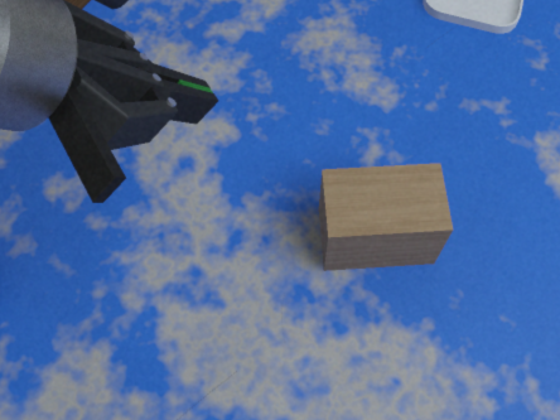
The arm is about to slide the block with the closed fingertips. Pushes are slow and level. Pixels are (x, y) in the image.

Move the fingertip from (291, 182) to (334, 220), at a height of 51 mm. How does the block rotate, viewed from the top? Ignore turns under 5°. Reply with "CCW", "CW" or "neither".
CCW
